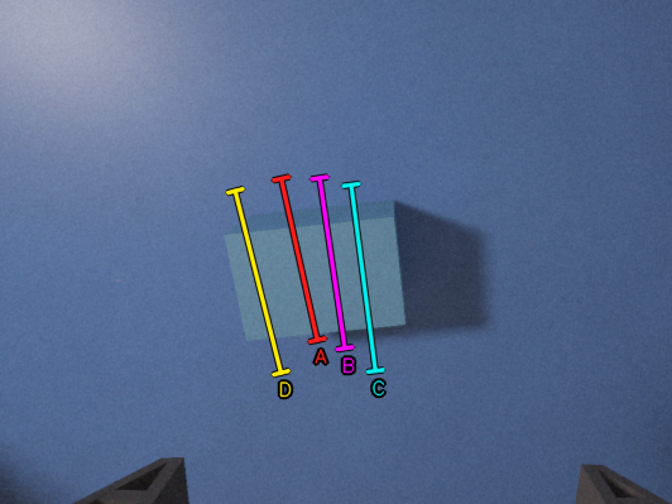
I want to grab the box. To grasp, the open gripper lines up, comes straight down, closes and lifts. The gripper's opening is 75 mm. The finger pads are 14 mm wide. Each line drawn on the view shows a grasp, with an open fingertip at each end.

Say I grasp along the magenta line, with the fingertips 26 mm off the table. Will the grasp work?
Yes
